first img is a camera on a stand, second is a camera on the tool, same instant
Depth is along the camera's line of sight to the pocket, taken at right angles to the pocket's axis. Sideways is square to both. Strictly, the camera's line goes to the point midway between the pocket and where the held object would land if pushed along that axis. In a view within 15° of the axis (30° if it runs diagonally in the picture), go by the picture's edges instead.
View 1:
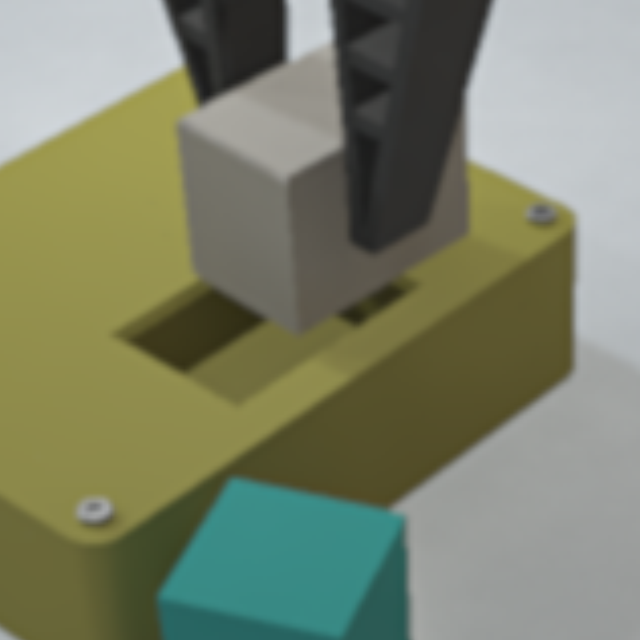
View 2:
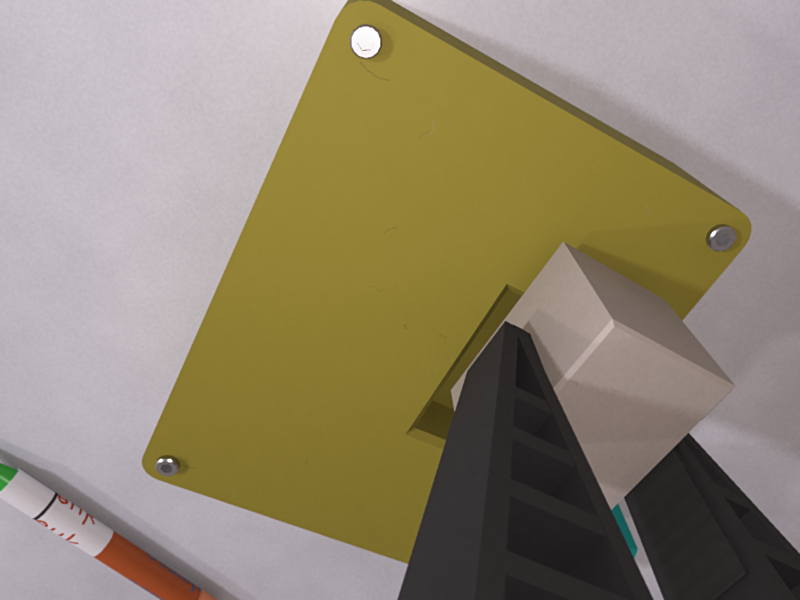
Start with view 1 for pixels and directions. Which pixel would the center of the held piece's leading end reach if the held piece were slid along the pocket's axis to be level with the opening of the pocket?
(333, 269)
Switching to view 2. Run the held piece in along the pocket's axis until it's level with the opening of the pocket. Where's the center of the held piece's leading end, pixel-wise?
(550, 337)
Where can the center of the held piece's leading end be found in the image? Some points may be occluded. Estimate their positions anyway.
(553, 344)
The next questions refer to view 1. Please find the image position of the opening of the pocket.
(268, 309)
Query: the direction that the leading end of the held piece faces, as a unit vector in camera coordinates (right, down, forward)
[-0.02, 0.72, 0.70]
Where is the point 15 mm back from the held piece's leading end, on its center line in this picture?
(327, 174)
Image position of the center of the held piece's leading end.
(332, 256)
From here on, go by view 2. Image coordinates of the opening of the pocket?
(510, 388)
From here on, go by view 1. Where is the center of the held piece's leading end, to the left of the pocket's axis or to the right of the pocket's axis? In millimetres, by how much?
10.4 mm right
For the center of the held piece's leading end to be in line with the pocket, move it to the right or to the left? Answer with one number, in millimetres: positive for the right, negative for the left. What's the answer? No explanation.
-10.4
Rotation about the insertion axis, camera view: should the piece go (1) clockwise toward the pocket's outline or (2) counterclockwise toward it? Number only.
2
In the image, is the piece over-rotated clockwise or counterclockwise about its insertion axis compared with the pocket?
clockwise
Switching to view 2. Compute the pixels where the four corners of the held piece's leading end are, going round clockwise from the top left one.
(563, 244), (658, 299), (544, 429), (455, 387)
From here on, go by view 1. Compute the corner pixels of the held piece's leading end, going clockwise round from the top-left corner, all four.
(198, 276), (364, 182), (463, 237), (299, 336)
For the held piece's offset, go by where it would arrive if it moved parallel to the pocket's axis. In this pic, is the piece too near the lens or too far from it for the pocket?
Too far
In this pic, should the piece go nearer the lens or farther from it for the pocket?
Nearer
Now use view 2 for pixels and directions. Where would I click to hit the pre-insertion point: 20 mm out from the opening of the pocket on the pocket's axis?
(530, 456)
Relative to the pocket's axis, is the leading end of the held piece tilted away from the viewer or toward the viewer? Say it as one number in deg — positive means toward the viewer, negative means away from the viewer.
0
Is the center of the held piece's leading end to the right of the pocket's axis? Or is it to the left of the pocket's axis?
Right
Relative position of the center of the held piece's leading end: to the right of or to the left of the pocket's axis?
Right
